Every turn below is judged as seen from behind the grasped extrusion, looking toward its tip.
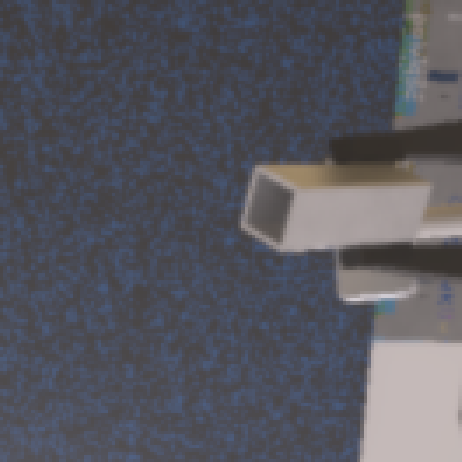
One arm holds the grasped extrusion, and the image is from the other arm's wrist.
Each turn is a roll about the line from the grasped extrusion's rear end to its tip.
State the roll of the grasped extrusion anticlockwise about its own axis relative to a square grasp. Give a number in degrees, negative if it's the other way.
+29
